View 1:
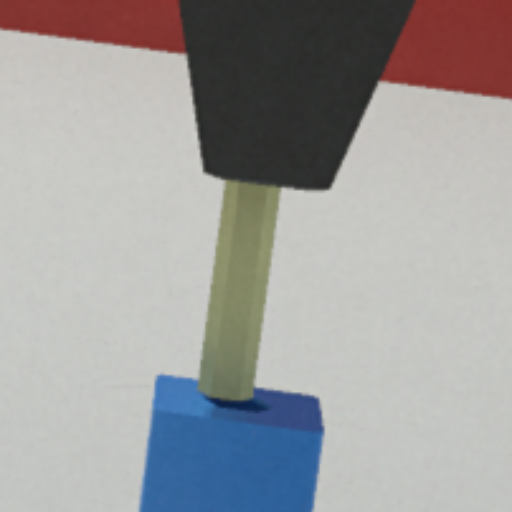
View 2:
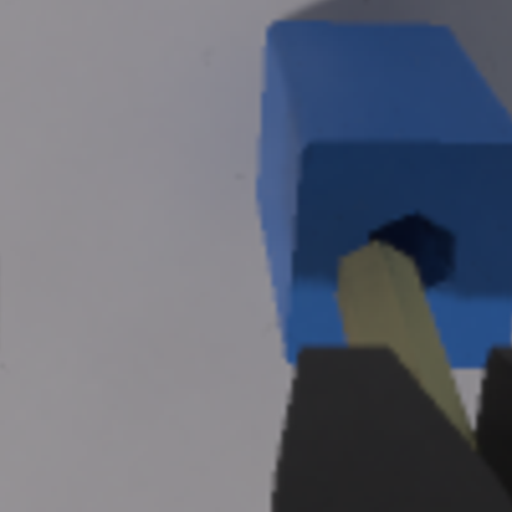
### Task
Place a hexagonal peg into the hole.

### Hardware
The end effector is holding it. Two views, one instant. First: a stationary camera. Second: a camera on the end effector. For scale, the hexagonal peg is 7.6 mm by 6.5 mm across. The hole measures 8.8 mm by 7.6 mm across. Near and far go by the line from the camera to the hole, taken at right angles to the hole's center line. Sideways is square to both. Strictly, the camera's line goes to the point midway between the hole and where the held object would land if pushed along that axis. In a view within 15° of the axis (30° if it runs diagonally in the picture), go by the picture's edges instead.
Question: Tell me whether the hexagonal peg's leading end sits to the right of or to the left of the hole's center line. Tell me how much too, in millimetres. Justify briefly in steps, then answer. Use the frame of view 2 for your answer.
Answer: Leading end at [374, 278], hole at [409, 259]
Gap along the axis ≈ 0.2 mm
Pushed straight in, it lands at [373, 277]
Its miss has a component of 39.8 px to the left
Scale that way ≈ 11.22 px/mm
Offset = 39.8 / 11.22 = 3.5 mm
Answer: left, 3.5 mm
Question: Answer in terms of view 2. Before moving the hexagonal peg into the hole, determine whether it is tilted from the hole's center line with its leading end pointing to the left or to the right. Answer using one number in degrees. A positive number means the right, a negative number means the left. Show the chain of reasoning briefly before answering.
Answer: Leading end at [374, 278]
10 mm back along its center line: [389, 330]
If it were straight, that would be at [391, 330]
The difference has a component of 1.9 px to the left
At about 12.06 px/mm, that's 1.9 / 12.06 = 0.2 mm
Its rear end leans asin(0.2 / 10) = 1° that way, so its leading end points to the right
Answer: +1
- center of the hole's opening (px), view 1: [238, 402]
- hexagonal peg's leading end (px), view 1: [224, 393]
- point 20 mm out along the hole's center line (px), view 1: [258, 255]
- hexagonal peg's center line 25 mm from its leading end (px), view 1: [249, 210]
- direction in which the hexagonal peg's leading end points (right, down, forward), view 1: [-0.13, 0.99, 0.07]
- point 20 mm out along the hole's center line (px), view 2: [452, 368]
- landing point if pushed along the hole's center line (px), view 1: [224, 395]
